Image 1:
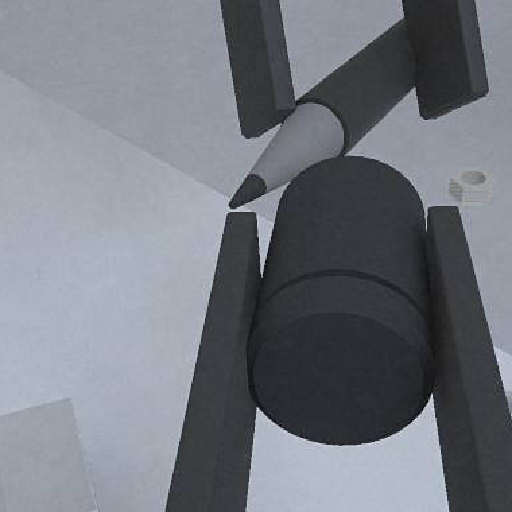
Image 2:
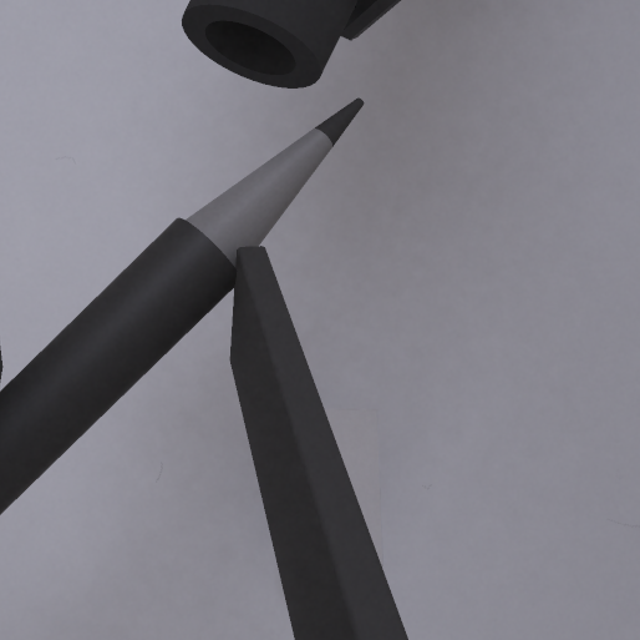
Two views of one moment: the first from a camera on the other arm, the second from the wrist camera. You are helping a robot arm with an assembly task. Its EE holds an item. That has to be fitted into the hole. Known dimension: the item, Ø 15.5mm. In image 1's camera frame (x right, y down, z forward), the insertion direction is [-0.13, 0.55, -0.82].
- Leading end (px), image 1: (232, 205)
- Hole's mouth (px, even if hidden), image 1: (349, 224)
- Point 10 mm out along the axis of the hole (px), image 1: (352, 198)
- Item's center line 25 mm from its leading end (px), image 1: (291, 154)
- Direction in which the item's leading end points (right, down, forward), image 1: [-0.45, 0.49, -0.75]
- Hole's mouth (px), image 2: (249, 48)
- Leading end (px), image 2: (360, 101)
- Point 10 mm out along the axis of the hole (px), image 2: (224, 100)
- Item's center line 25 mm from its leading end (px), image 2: (255, 203)
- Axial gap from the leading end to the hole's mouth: 0.7 mm
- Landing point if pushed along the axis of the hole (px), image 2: (362, 97)
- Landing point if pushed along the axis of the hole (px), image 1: (231, 207)

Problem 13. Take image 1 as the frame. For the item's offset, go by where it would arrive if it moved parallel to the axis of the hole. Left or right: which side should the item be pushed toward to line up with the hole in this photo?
right

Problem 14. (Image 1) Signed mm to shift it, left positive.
-21.1 mm

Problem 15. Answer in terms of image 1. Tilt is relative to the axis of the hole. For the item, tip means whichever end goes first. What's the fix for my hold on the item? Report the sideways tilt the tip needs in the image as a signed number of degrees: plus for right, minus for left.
19°

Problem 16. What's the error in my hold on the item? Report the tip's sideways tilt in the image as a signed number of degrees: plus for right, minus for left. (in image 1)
-19°
